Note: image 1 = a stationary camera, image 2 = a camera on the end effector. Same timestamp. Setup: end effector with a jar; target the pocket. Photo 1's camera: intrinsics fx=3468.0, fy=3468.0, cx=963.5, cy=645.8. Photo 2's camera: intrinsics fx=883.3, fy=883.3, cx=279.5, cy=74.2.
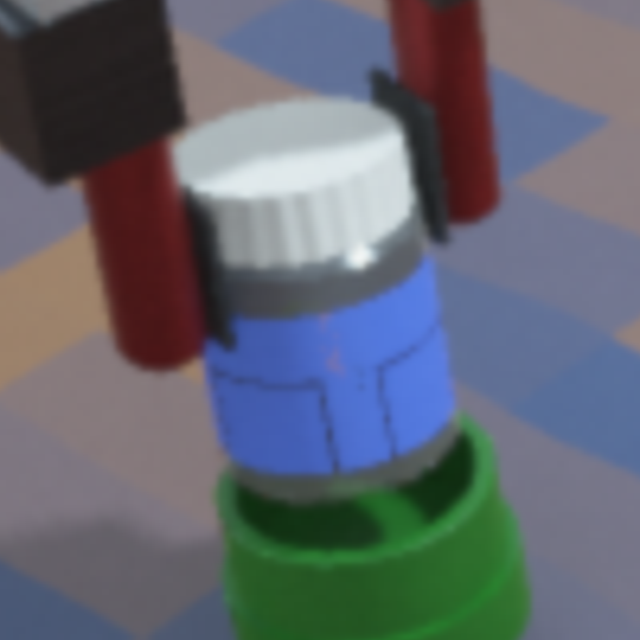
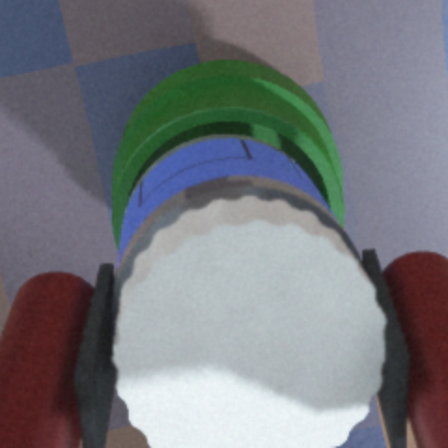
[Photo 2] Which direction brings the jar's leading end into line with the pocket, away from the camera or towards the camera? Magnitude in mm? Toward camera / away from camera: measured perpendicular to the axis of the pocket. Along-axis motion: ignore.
0.2 mm away
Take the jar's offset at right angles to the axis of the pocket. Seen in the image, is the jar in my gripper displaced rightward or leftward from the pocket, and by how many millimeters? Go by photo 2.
Leftward, 1.1 mm
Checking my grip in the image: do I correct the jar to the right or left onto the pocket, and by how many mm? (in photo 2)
Right, 1.1 mm
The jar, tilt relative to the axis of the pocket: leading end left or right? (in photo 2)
Left
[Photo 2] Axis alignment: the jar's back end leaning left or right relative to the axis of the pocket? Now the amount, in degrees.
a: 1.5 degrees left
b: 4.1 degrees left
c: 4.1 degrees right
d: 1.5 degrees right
c
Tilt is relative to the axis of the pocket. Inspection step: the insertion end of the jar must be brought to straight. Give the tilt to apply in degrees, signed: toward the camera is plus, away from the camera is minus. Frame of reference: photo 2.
6.9°
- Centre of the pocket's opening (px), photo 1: [355, 475]
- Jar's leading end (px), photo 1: [343, 449]
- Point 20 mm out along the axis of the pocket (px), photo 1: [334, 377]
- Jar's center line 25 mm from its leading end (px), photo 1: [316, 315]
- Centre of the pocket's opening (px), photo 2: [229, 218]
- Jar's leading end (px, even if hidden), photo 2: [223, 229]
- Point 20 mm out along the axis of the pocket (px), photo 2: [230, 264]
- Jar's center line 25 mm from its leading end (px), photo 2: [234, 275]
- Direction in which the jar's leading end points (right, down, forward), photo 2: [-0.14, -0.13, 0.98]
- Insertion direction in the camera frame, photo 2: [-0.07, -0.25, 0.97]
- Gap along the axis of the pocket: 5.8 mm
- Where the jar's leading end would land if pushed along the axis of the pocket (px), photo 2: [223, 217]
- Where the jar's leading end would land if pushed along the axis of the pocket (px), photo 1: [349, 477]
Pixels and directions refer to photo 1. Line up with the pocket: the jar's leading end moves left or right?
Right
